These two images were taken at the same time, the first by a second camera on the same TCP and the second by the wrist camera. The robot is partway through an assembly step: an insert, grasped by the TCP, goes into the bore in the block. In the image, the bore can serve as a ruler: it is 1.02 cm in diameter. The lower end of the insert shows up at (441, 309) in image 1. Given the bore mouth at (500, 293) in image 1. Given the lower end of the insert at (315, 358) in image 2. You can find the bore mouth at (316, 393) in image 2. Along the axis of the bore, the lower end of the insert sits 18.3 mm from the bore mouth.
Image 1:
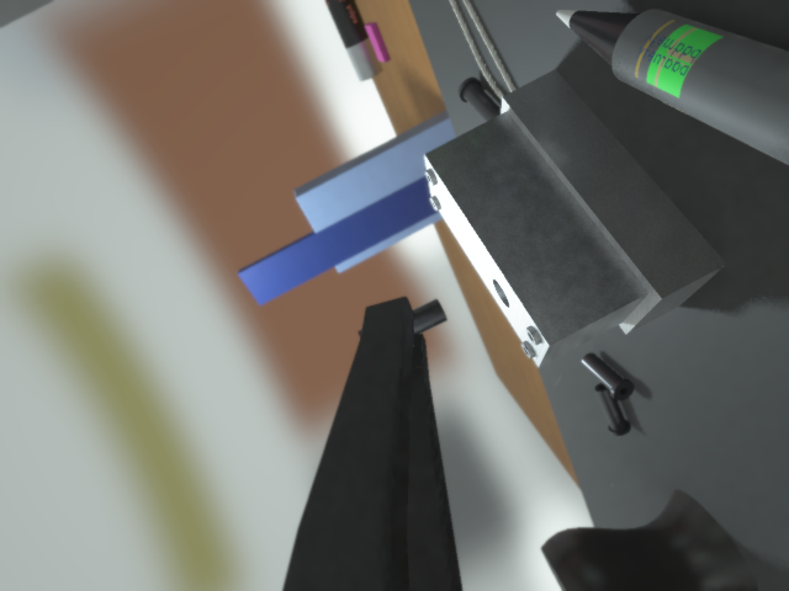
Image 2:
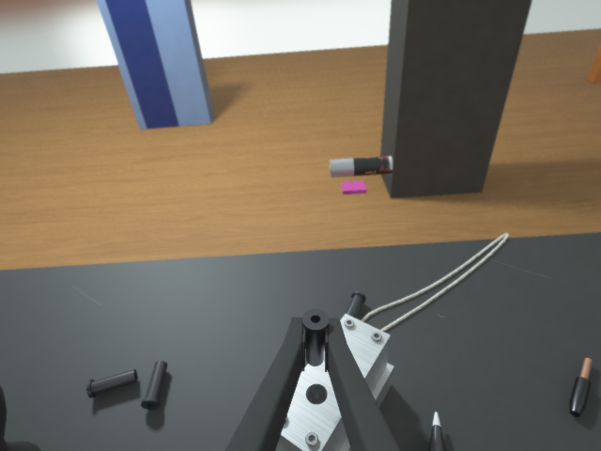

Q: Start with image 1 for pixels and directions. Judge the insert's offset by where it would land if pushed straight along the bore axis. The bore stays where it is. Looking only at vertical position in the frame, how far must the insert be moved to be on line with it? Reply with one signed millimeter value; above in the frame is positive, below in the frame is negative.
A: -4 mm
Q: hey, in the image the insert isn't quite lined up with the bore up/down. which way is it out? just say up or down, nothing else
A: up
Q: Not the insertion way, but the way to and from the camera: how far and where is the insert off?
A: 5 mm too far from the camera
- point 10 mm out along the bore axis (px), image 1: (472, 308)
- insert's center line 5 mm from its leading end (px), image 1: (427, 316)
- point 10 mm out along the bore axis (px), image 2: (315, 382)
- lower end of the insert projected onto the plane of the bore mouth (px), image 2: (316, 380)
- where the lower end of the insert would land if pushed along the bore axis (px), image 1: (491, 283)
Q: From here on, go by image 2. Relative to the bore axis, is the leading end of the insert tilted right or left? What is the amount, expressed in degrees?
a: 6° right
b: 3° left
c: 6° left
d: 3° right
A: b
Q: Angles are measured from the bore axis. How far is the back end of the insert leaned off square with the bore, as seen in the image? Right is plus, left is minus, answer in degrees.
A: 3°
